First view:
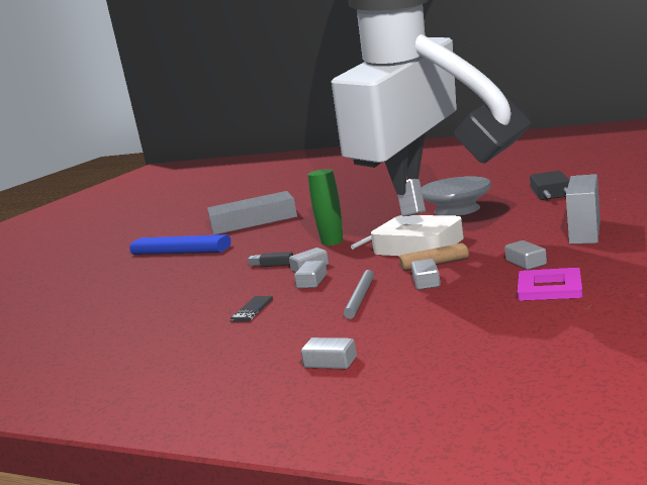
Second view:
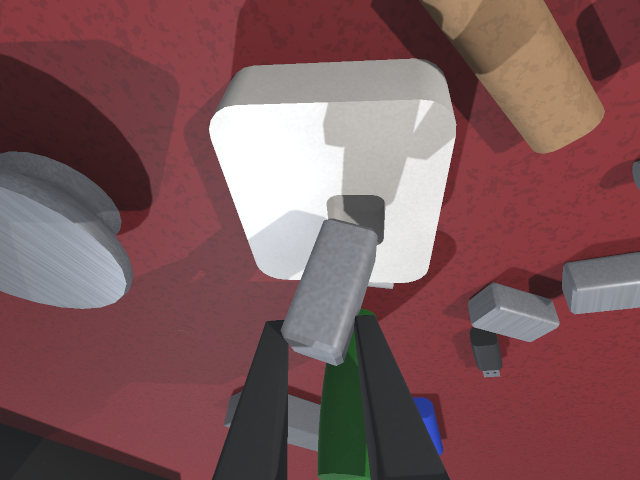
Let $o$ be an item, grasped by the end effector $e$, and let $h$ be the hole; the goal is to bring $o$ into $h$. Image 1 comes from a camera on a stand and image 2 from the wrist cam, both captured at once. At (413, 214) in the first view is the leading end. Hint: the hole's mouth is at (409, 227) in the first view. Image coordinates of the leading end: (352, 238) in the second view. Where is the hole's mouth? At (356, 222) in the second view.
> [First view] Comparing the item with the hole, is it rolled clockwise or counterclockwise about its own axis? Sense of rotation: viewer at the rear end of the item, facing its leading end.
clockwise

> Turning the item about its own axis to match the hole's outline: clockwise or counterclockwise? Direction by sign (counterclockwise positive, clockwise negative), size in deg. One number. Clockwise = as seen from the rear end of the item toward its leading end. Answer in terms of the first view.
+3

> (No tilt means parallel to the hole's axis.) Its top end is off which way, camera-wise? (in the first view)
Away from the camera.

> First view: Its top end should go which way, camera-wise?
Toward the camera.

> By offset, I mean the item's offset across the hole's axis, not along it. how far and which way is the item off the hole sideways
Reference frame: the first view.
5.5 mm right

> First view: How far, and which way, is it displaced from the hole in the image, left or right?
5.5 mm right

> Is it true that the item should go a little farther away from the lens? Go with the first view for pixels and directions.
Yes

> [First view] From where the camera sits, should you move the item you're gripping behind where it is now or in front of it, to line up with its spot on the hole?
Behind
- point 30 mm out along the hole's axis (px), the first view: (404, 193)
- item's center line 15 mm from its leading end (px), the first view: (410, 197)
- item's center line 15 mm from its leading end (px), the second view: (333, 292)
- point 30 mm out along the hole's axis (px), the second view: (350, 316)
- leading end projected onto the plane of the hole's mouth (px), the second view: (354, 206)
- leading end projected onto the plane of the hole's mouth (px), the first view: (415, 227)
